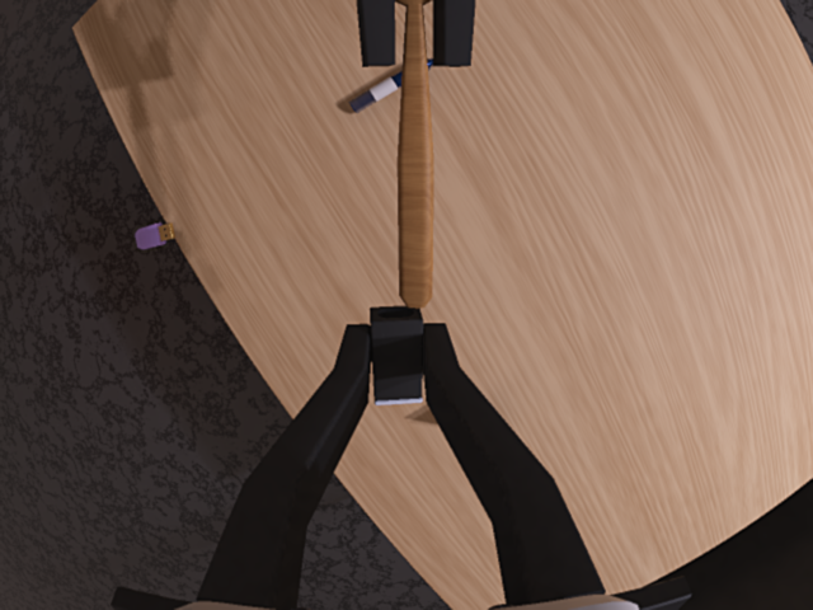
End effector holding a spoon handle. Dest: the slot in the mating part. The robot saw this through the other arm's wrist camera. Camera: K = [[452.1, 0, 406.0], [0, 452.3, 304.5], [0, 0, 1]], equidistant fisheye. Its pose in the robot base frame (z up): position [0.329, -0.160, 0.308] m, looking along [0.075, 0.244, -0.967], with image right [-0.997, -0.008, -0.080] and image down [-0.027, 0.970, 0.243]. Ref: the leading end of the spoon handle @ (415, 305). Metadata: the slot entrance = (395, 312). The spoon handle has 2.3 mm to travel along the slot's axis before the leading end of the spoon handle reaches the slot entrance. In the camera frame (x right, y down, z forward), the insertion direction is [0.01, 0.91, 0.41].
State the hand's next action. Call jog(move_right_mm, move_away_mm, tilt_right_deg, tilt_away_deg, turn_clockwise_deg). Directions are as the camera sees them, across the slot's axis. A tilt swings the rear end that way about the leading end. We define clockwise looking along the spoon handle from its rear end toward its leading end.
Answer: jog(-7.7, -1.6, 0, 0, -21)
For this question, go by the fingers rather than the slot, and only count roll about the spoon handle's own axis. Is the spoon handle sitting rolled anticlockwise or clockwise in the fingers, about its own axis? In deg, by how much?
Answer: clockwise, 25 deg
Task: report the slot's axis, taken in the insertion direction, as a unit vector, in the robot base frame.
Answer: [0.00, 0.98, -0.18]
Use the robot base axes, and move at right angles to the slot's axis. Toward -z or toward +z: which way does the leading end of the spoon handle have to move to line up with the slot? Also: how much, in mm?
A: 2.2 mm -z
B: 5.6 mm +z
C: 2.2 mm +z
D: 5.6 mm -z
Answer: C
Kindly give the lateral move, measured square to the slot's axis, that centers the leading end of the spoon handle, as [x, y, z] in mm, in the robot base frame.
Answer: [7.5, 0.4, 2.2]
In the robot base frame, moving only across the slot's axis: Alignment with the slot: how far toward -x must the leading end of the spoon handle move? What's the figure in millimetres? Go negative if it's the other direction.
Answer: -7.5
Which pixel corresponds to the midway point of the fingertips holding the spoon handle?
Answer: (415, 65)
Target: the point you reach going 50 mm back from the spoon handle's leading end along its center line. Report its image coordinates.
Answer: (415, 174)
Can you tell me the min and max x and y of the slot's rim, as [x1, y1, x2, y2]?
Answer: [377, 308, 414, 318]
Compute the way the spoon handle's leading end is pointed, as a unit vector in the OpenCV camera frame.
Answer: [0.01, 0.91, 0.41]
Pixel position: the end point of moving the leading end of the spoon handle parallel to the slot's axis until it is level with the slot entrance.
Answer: (415, 311)
